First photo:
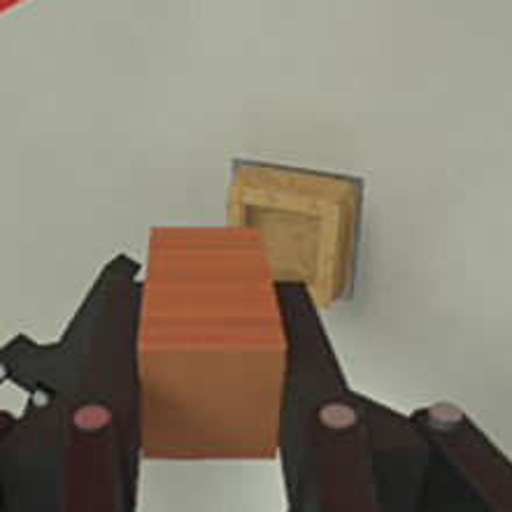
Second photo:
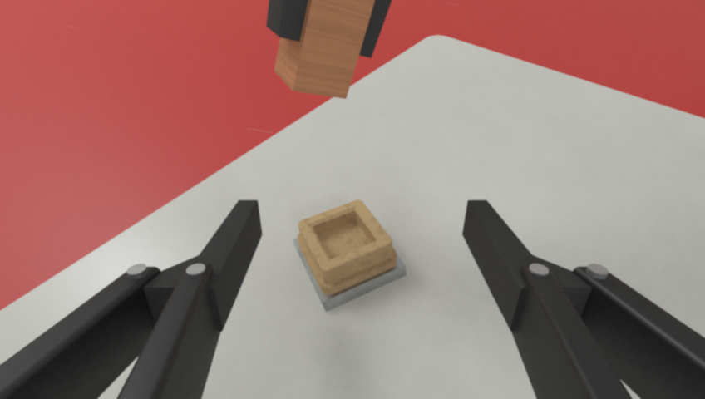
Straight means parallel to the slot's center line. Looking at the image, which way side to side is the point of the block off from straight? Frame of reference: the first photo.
Left

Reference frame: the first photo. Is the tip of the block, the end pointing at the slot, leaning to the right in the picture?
No

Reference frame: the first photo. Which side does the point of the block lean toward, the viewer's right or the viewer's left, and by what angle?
The viewer's left, 23°

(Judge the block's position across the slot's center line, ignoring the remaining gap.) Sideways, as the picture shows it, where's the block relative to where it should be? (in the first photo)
Too far right

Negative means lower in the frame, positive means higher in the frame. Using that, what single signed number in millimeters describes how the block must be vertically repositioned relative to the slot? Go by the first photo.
-20.9 mm

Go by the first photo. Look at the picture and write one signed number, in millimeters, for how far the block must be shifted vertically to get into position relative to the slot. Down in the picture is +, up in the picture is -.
+20.9 mm

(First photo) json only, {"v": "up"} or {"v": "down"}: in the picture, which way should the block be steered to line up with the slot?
{"v": "down"}
